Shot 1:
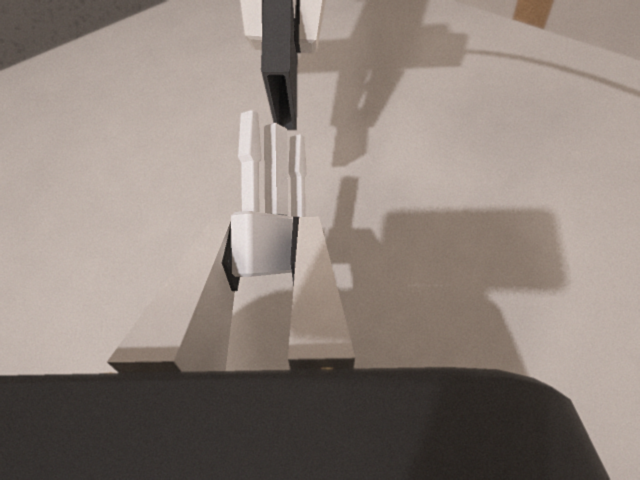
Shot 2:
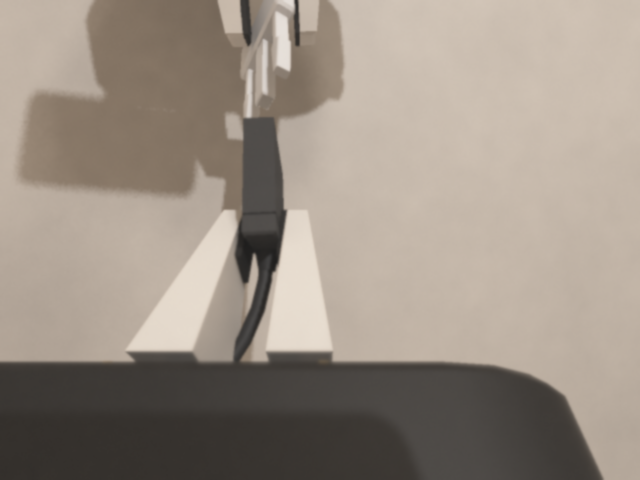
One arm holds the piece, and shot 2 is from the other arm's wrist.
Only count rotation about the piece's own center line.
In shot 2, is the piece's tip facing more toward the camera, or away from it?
Toward
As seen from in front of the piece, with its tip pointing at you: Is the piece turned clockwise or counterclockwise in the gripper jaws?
Clockwise
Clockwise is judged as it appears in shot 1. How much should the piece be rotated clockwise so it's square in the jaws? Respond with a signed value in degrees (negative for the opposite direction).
31
